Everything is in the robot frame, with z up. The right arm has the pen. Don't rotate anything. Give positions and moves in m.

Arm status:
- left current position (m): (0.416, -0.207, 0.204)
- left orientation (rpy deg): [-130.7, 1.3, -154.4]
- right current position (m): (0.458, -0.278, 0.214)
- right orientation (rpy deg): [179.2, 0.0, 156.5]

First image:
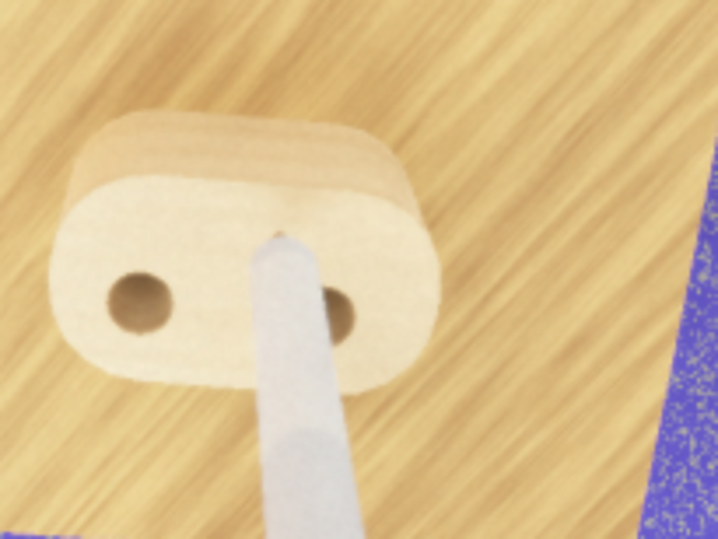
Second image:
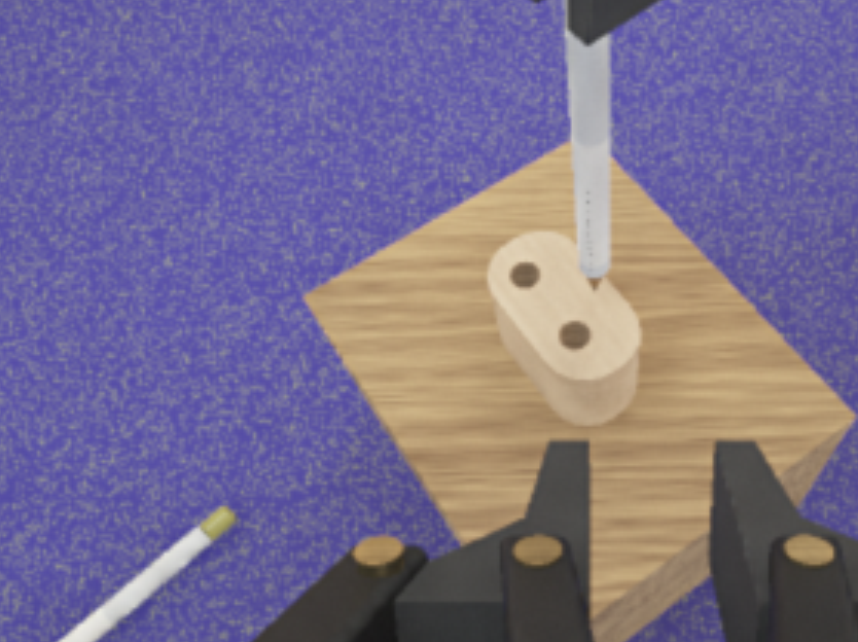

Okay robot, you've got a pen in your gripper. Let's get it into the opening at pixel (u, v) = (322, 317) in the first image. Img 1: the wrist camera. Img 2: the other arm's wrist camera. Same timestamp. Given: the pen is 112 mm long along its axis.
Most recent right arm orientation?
[179.2, 0.0, 156.5]
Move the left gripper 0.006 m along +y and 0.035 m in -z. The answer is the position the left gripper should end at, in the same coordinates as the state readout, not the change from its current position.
(0.416, -0.201, 0.169)
